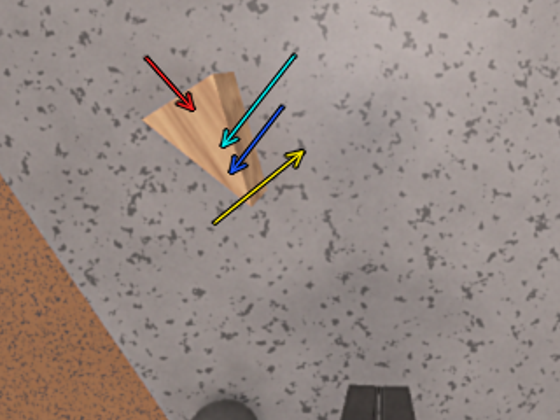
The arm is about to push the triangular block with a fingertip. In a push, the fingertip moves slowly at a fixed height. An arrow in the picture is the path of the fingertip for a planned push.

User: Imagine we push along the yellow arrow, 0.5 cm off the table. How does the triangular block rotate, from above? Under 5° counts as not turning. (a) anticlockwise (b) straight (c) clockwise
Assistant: a
